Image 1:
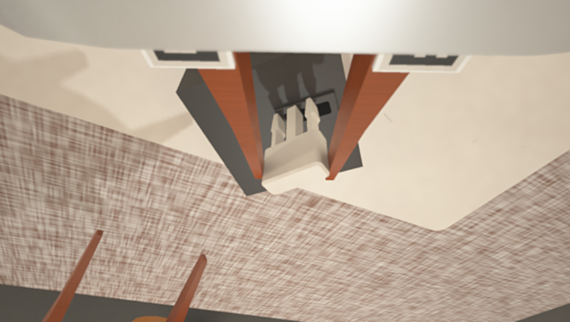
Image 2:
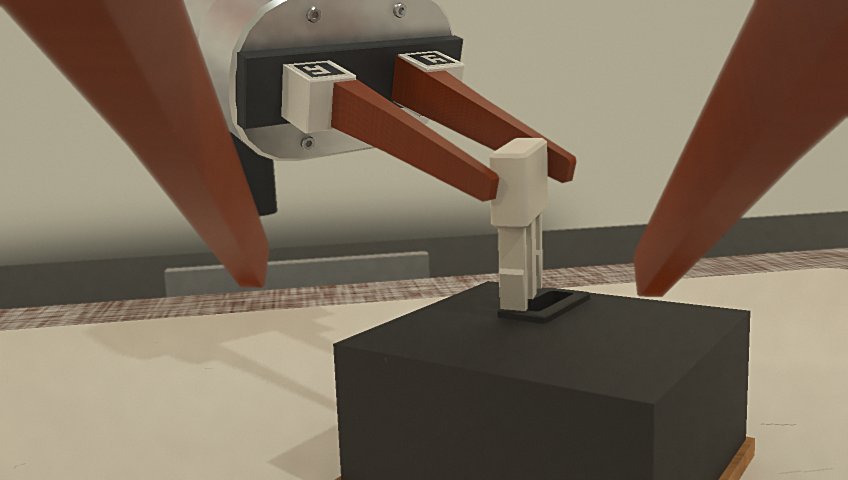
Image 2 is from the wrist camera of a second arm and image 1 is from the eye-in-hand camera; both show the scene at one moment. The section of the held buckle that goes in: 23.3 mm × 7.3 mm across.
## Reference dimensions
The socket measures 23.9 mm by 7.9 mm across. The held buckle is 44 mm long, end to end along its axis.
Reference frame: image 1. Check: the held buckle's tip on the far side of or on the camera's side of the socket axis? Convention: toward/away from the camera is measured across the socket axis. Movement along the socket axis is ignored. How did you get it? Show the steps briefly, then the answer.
Image 1: tip at (295, 111), socket at (307, 113)
Image 2: tip at (522, 297), socket at (545, 300)
Let g be the gap along the axis, d the offset away from image 1's camera, and s the offset to the right in image 1
s ≈ -6.1 mm
In image 1 it looks -2.3 mm out along the axis: 0.57 g + 0.82 d + 0.03 s = -2.3
In image 2 it looks 1.0 mm out along the axis: 0.97 g - 0.14 d + 0.2 s = 1.0
Solving: g = 1.7 mm, d = -3.8 mm
Answer: Camera's side

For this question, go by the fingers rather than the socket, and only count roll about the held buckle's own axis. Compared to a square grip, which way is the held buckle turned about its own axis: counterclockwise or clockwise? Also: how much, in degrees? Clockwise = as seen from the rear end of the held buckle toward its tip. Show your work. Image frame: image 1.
Across its tip, its midline runs from (277, 119) to (313, 102)
Square in the fingers, that would run from (274, 111) to (316, 112)
So it's rolled about 32° counterclockwise
Answer: 32° counterclockwise

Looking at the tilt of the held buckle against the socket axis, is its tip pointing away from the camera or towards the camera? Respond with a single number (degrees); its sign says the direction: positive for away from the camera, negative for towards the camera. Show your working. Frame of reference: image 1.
Tip at (295, 111)
30 mm back along its center line: (294, 155)
If it were straight, that would be at (300, 151)
The difference has a component of 3.2 px away from the camera
At about 1.73 px/mm, that's 3.2 / 1.73 = 1.8 mm
Its rear end leans asin(1.8 / 30) = 3° that way, so its tip points towards the camera
Answer: -3

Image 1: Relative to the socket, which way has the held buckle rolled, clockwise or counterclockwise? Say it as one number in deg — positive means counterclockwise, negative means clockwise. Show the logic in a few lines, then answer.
Across its tip, its midline runs from (277, 119) to (313, 102)
Matched to the socket, that would run from (275, 116) to (315, 106)
So it's rolled about 13° counterclockwise
Answer: 13
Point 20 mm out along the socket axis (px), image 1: (312, 138)
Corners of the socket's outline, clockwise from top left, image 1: (282, 114), (328, 100), (332, 113), (287, 126)
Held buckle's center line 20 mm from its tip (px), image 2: (520, 230)
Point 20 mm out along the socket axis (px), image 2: (544, 232)
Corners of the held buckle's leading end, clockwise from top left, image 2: (518, 284), (542, 286), (525, 311), (499, 308)
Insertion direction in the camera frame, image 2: [0.04, 0.98, 0.17]
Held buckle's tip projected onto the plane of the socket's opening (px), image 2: (522, 303)
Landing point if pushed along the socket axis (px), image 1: (294, 109)
